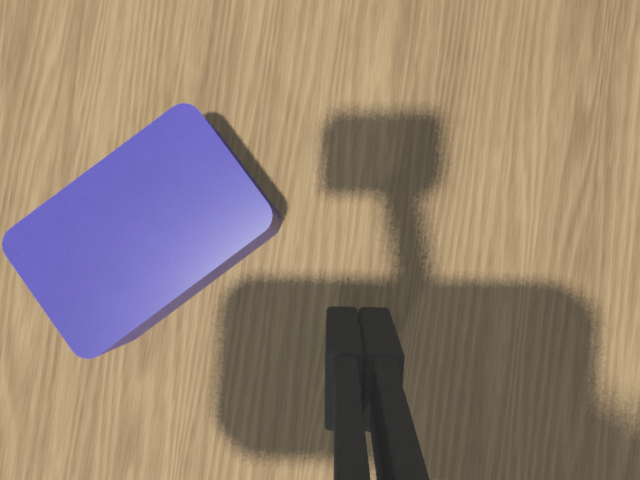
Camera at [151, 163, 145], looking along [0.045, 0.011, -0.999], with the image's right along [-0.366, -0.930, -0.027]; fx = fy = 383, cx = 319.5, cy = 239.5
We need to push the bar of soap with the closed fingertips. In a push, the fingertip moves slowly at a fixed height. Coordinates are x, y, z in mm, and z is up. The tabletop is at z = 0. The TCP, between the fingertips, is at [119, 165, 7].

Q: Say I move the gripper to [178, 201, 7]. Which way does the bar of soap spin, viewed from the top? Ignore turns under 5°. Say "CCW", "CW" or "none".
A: CCW

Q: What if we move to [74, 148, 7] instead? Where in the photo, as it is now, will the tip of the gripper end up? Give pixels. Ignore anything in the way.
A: [449, 443]

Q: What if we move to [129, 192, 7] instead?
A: [276, 341]
